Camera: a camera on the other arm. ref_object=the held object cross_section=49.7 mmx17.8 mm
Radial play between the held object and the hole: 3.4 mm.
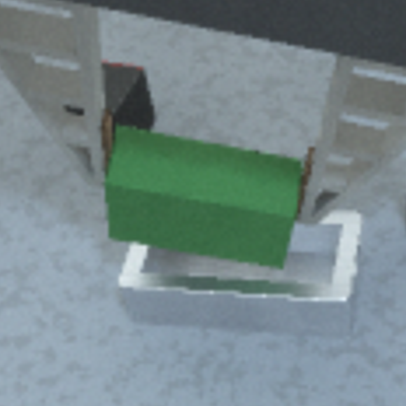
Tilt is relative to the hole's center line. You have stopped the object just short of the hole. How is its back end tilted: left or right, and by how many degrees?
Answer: Right, 8.7°
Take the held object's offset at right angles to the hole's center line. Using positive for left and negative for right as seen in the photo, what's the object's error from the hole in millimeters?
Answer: +11 mm
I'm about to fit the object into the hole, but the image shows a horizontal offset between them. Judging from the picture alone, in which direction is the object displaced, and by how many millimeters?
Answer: Left, 11 mm.
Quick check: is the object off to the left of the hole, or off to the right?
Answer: It's off to the left.
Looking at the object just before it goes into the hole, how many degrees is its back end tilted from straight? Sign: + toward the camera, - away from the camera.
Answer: +18.5°
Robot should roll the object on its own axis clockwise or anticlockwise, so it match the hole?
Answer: clockwise
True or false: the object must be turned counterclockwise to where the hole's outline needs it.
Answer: False
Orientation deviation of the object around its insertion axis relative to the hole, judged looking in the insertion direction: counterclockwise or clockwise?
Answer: counterclockwise
